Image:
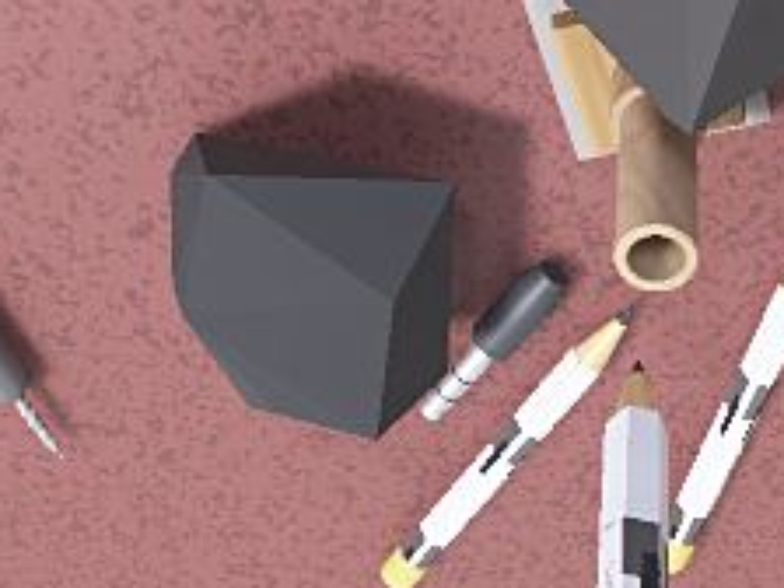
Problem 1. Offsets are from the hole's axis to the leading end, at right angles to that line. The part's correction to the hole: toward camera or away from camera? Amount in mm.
Away from camera, 8 mm.
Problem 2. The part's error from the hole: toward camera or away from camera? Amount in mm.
Toward camera, 8 mm.
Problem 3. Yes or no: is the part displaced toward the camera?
Yes
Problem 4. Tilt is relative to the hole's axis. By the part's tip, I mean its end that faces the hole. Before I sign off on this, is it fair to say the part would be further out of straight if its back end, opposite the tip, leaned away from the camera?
No
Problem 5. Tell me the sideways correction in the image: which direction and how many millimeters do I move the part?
Right, 3 mm
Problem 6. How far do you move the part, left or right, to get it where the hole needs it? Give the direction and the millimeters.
3 mm right
